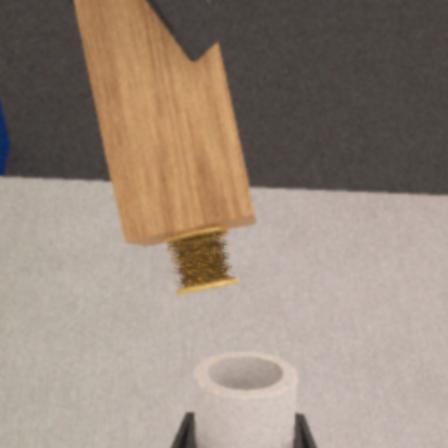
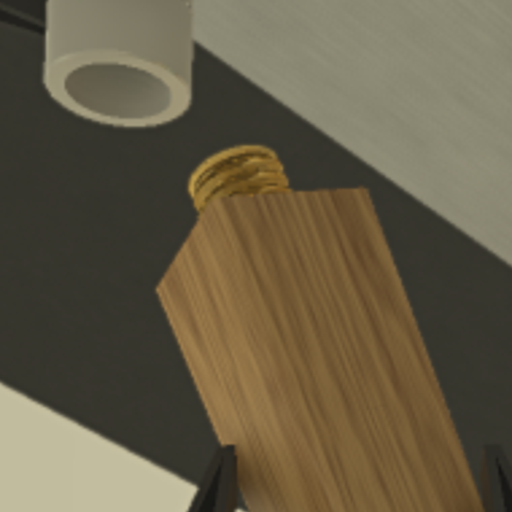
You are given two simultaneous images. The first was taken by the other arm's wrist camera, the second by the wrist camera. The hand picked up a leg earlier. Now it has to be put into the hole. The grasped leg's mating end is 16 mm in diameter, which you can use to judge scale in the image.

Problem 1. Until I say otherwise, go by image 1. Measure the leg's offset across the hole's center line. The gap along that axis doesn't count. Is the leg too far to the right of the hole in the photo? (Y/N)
N

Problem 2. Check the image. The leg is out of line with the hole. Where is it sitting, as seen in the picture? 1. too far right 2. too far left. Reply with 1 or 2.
2

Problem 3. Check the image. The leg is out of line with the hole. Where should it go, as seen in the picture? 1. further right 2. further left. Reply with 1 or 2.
1

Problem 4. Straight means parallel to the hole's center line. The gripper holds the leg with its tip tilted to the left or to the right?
The tip is tilted to the right.

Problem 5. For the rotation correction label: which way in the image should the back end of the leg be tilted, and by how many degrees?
Right, 12°

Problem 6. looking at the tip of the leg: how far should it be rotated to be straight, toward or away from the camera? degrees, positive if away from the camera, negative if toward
+18°

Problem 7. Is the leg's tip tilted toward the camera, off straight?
Yes.

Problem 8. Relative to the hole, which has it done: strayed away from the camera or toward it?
away

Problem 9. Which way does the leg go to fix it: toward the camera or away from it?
Toward the camera, 16.9 mm.

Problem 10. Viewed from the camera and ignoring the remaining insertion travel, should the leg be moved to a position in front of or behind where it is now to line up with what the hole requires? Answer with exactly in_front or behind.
in_front
